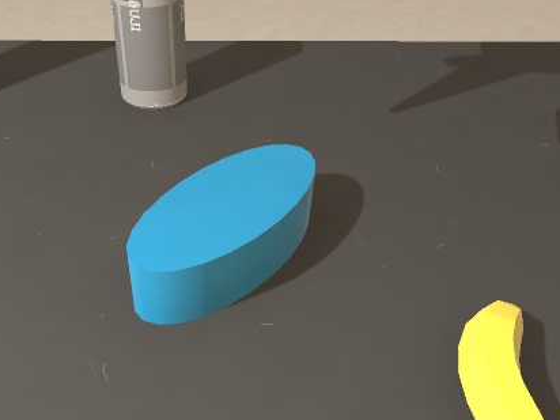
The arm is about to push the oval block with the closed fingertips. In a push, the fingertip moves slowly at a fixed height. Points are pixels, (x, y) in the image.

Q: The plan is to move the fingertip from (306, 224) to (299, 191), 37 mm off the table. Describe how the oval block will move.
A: It slides, and turns counterclockwise by about 10° (seen from above).
